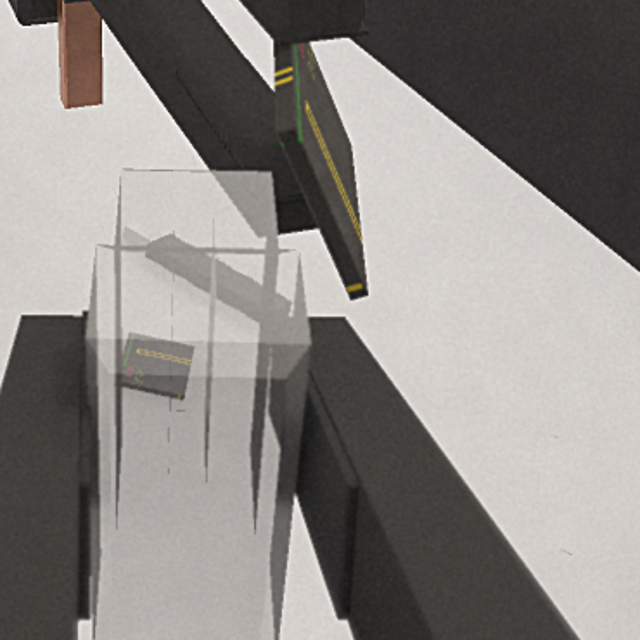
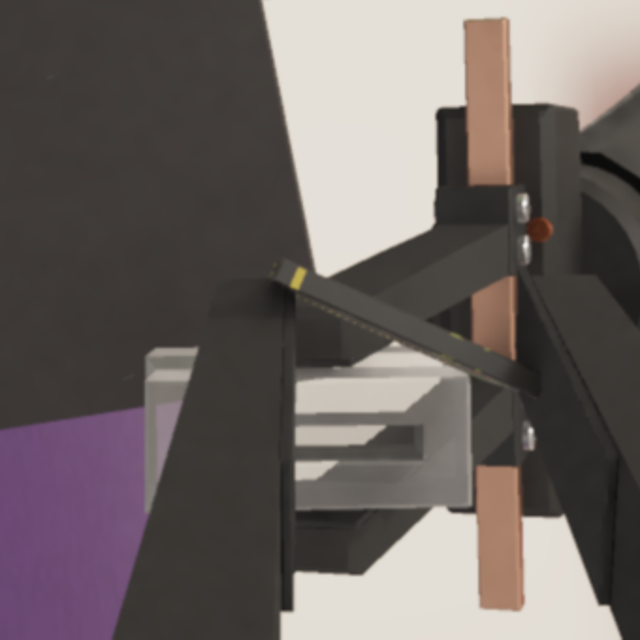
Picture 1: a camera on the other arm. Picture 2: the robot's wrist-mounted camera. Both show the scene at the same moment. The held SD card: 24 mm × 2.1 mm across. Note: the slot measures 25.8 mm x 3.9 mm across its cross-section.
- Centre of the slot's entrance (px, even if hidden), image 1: (190,316)
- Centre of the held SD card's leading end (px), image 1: (324,218)
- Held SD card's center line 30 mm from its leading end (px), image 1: (314,80)
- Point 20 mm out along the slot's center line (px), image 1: (190,213)
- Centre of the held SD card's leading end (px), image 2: (372,321)
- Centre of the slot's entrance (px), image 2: (308,444)
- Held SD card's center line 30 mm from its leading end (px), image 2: (408,327)
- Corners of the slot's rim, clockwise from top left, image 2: (192,428), (423,425), (424,460), (192,464)
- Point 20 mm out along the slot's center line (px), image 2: (311,475)
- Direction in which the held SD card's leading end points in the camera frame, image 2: [-0.08, 0.08, 0.99]
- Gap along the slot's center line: 9 mm
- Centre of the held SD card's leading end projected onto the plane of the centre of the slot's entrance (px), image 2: (367,316)
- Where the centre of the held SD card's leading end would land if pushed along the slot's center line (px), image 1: (331,268)
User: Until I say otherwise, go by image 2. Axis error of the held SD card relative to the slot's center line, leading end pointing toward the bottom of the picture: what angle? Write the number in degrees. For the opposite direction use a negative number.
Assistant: +2
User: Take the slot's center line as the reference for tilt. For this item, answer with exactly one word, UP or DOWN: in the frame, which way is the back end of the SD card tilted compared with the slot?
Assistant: UP
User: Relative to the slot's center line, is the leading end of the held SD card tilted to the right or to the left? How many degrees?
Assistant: Left, 2°
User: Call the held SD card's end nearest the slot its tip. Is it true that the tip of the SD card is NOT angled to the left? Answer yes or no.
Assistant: no
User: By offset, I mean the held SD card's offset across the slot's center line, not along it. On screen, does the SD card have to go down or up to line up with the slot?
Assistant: Down
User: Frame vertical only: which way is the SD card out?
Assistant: Toward the top
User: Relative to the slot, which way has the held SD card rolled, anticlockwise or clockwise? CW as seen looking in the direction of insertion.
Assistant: Clockwise
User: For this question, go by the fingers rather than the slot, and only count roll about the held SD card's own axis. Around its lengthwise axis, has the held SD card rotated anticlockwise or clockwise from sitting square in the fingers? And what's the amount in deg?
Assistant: Clockwise, 24°
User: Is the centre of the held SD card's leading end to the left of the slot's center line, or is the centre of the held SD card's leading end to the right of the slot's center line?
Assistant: Right
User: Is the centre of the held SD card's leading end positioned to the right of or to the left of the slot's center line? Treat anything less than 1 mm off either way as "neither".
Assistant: Right
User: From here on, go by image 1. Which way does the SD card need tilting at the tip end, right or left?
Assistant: Right
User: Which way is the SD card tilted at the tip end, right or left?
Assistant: Left
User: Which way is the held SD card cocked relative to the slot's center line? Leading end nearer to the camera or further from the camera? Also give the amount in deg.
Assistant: Further, 2°
